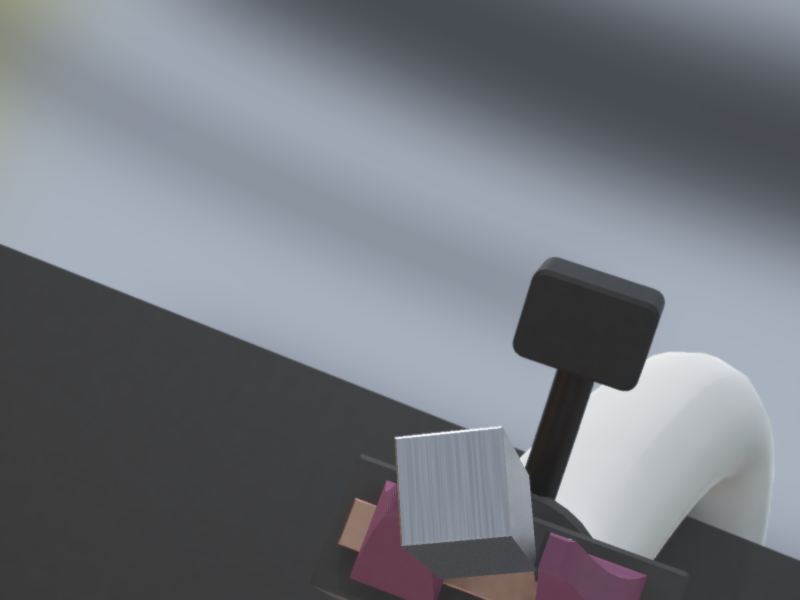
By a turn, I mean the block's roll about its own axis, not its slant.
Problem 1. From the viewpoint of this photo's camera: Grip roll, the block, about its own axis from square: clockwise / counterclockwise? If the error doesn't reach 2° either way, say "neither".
Counterclockwise
